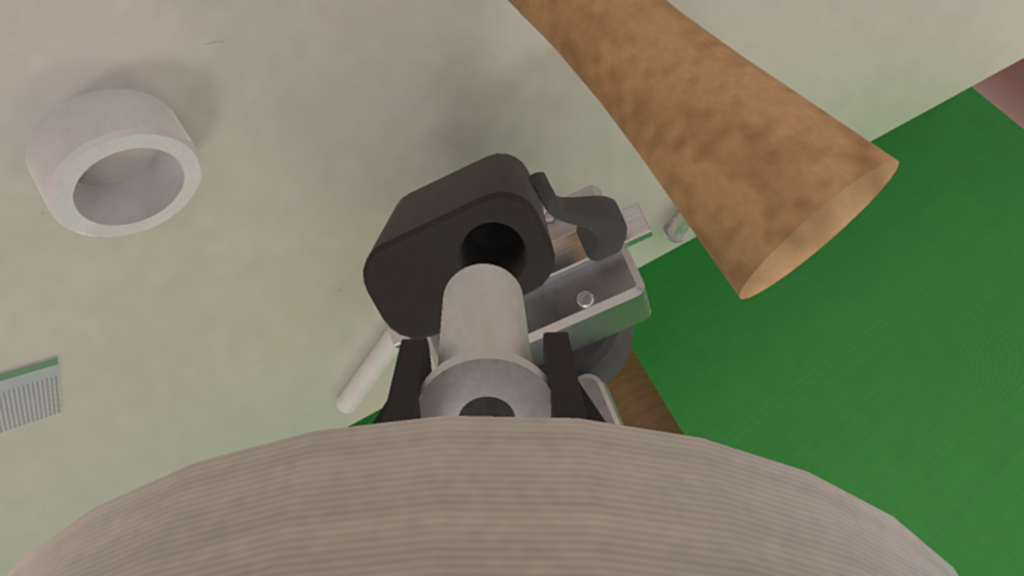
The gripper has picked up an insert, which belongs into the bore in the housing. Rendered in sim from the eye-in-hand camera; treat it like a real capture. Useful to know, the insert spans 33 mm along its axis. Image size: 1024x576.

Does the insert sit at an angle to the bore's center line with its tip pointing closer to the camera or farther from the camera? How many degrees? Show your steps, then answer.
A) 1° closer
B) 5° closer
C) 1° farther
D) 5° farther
Tip at (483, 300)
30 mm back along its center line: (486, 408)
If it were straight, that would be at (479, 388)
The difference has a component of 20.6 px farther from the camera
At about 7.4 px/mm, that's 20.6 / 7.4 = 2.8 mm
Its tail end leans asin(2.8 / 30) = 5° that way, so its tip points closer to the camera
Final answer: B
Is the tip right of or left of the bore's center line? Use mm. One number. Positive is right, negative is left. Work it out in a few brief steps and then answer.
Tip at (483, 300), bore at (493, 254)
Gap along the axis ≈ 28.3 mm
Pushed straight in, it lands at (485, 249)
Its miss has a component of 7.8 px left
Scale that way ≈ 5.14 px/mm
Offset = 7.8 / 5.14 = 1.5 mm
Final answer: -1.5
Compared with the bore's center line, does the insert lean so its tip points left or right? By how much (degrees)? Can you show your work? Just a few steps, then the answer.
Tip at (483, 300)
30 mm back along its center line: (486, 408)
If it were straight, that would be at (479, 388)
The difference has a component of 7.6 px right
At about 8.3 px/mm, that's 7.6 / 8.3 = 0.9 mm
Its tail end leans asin(0.9 / 30) = 2° that way, so its tip points left
Final answer: 2° left
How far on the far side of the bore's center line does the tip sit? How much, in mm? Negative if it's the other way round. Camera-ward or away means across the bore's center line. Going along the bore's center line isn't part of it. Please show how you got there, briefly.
Tip at (483, 300), bore at (493, 254)
Gap along the axis ≈ 28.3 mm
Pushed straight in, it lands at (485, 249)
Its miss has a component of 4.7 px closer to the camera
Scale that way ≈ 4.92 px/mm
Offset = 4.7 / 4.92 = 1.0 mm
Final answer: -1.0
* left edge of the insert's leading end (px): (443, 300)
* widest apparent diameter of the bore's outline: 66 px
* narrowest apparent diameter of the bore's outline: 63 px
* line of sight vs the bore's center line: 17°
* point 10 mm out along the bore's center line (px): (493, 270)
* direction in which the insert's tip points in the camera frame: [-0.05, -0.42, 0.91]
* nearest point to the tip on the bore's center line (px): (492, 306)
